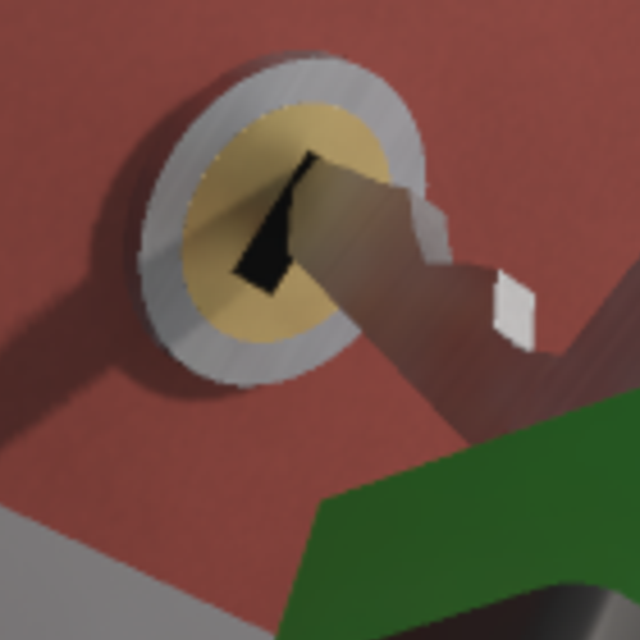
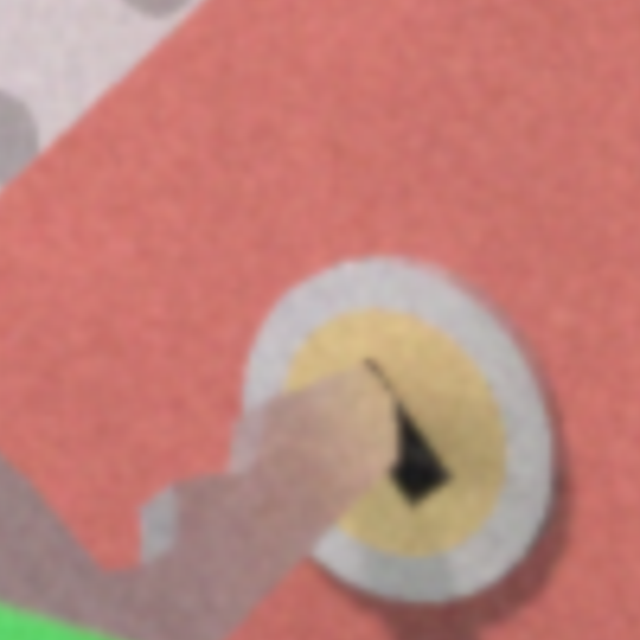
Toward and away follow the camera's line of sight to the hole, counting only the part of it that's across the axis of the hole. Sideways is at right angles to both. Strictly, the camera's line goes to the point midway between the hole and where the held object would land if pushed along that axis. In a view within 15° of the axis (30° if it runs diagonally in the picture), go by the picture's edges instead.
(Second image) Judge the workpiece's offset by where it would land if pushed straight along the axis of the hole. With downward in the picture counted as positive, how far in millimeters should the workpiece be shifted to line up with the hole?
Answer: +2 mm

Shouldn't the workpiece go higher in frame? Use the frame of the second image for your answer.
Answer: No

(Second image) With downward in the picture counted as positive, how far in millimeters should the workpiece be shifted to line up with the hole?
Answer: +2 mm

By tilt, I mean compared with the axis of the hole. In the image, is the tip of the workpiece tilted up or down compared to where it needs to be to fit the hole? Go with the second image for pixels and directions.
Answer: up
